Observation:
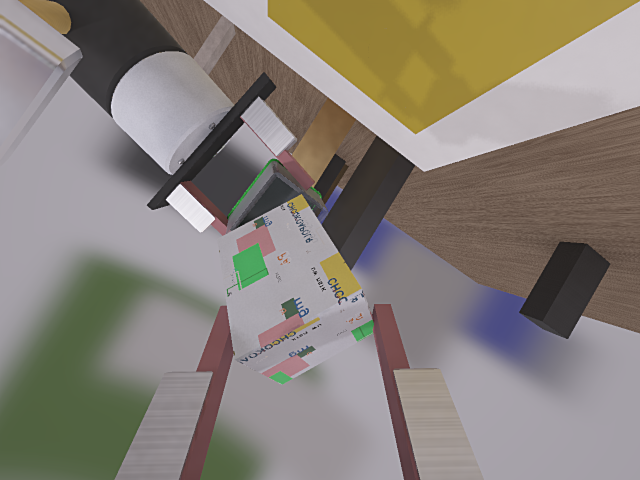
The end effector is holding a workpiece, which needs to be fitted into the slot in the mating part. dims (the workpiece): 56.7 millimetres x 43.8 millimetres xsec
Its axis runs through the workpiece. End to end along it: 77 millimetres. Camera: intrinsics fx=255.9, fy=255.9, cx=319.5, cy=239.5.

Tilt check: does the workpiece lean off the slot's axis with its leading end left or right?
Left
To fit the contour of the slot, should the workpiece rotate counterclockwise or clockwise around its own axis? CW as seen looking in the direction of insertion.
Counterclockwise
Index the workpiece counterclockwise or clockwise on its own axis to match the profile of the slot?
Counterclockwise
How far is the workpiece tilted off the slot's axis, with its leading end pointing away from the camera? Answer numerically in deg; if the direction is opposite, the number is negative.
-10.6
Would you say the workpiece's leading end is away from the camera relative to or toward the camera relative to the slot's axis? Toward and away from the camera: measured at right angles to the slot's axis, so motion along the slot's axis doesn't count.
Toward
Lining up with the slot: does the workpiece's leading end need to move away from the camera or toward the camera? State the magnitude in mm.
Away, 2.9 mm
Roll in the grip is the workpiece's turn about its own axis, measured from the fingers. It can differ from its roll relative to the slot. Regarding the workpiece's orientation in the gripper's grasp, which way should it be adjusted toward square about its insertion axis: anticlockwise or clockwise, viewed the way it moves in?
Clockwise
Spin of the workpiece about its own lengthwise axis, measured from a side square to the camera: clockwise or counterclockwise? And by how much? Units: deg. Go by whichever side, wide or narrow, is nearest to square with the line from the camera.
Counterclockwise, 9.4 degrees
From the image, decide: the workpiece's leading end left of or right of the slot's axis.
Left
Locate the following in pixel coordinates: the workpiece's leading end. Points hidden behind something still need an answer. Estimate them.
(275, 238)
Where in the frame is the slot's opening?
(277, 225)
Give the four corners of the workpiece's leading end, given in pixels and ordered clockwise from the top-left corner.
(218, 238), (300, 195), (321, 238), (253, 275)
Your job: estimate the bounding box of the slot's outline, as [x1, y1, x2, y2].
[229, 177, 324, 264]
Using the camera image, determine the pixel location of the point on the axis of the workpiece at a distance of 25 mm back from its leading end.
(285, 264)
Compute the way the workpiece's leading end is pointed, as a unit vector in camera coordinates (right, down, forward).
[-0.37, -0.62, 0.69]
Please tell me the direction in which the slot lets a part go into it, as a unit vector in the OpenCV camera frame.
[-0.21, -0.51, 0.84]
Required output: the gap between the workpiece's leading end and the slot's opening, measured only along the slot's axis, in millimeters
24.3 mm
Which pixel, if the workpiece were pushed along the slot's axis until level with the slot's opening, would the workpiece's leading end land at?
(273, 222)
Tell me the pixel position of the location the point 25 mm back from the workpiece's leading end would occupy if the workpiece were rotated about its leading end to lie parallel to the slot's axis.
(277, 260)
